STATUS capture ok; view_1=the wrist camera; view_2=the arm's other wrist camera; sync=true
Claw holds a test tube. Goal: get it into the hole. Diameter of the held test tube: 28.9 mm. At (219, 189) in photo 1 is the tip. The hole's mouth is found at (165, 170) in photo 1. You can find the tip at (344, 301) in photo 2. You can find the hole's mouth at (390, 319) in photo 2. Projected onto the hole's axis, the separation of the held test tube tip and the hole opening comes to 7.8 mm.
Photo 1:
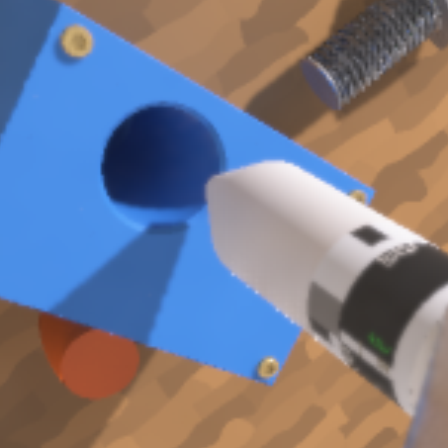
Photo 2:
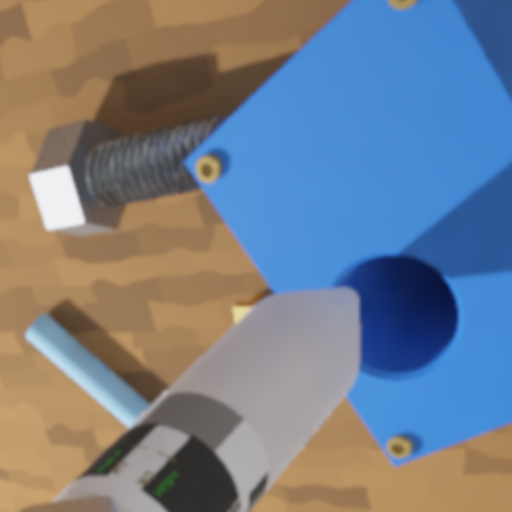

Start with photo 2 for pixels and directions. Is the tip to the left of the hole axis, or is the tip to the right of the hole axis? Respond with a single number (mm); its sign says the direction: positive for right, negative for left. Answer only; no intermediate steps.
-11.2

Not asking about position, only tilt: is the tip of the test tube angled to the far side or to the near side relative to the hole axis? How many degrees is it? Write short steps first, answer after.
Tip at (344, 301)
50 mm back along its center line: (245, 408)
If it were straight, that would be at (245, 411)
The difference has a component of 1.8 px to the near side
At about 3.72 px/mm, that's 1.8 / 3.72 = 0.5 mm
Its tail end leans asin(0.5 / 50) = 1° that way, so its tip points to the far side
Final answer: Far side, 1°

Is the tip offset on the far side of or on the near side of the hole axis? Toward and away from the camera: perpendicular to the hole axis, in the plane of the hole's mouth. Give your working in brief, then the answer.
Photo 2: tip at (344, 301), hole at (390, 319)
Photo 1: tip at (219, 189), hole at (165, 170)
Let g be the gap along the axis, d the offset away from photo 2's camera, and s the offset to the right in photo 2
s ≈ -11.2 mm
In photo 2 it looks 2.8 mm out along the axis: 0.54 g + 0.84 d + 0.04 s = 2.8
In photo 1 it looks 13.0 mm out along the axis: 0.45 g - 0.4 d - 0.8 s = 13.0
Solving: g = 7.9 mm, d = -1.2 mm
Final answer: Near side
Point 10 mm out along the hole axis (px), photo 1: (181, 181)
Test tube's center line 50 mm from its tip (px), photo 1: (321, 259)
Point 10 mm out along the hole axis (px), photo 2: (374, 339)
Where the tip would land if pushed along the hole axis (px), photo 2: (357, 286)
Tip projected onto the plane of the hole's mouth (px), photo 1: (205, 180)
